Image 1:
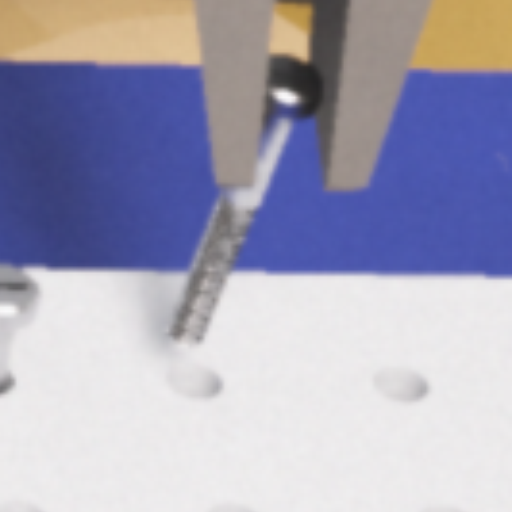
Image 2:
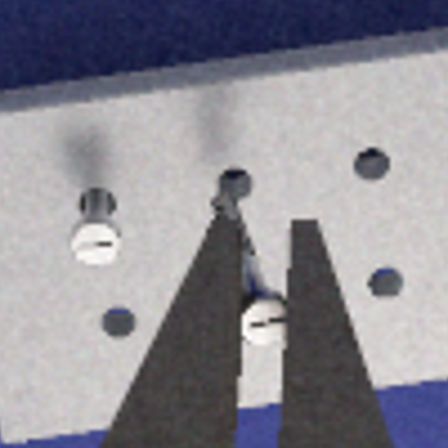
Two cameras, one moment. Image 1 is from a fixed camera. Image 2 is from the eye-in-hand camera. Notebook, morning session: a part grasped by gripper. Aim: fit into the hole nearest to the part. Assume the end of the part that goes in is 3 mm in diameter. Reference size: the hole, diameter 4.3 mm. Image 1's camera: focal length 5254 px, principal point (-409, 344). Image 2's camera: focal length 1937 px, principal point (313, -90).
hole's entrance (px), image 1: (194, 381)
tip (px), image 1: (184, 335)
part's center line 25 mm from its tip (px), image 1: (288, 77)
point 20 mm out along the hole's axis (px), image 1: (241, 174)
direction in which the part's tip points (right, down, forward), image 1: [-0.23, 0.75, 0.63]
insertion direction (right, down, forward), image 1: [-0.10, 0.77, 0.64]
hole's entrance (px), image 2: (234, 184)
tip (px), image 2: (223, 202)
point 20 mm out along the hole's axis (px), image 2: (243, 275)
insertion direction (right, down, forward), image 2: [-0.08, -0.35, 0.93]
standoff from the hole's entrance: 0.43 cm
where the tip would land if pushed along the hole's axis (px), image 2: (221, 184)
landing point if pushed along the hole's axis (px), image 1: (174, 378)
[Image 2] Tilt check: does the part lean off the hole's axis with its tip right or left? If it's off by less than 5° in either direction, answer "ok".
left
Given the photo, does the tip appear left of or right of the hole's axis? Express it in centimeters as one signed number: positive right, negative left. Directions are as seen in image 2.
-0.15
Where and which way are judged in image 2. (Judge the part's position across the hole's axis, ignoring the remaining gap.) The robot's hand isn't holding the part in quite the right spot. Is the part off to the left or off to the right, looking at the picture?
It's off to the left.
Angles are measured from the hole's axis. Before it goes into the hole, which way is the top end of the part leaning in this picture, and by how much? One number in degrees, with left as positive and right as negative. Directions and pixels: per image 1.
-8°
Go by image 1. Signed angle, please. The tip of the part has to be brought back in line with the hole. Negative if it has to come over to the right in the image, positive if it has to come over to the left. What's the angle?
-8°
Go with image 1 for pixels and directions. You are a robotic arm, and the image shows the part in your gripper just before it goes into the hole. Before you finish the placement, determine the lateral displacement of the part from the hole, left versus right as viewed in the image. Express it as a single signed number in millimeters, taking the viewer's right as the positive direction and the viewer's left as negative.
-1.5 mm
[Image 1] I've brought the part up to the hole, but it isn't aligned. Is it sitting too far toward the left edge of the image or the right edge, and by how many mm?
The left edge, 1.5 mm
